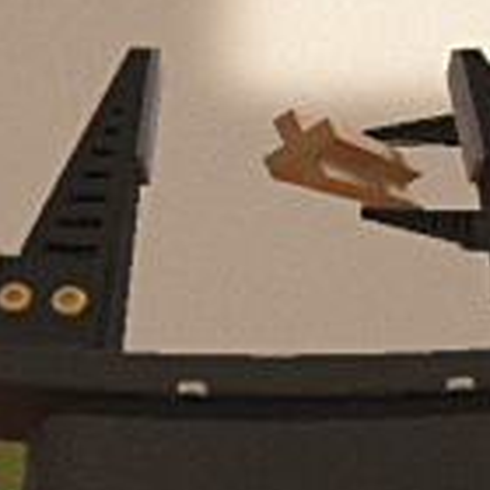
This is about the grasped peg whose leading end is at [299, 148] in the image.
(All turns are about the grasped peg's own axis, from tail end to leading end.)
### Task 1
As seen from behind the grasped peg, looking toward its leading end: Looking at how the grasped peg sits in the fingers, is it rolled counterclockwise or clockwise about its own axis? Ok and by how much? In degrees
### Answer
Clockwise, 28.8°
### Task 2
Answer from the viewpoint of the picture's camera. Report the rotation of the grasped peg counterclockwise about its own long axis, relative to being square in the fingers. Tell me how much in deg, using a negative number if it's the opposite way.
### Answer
+28.8
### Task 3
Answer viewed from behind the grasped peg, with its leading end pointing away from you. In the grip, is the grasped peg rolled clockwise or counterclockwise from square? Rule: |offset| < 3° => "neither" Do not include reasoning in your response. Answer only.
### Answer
Clockwise
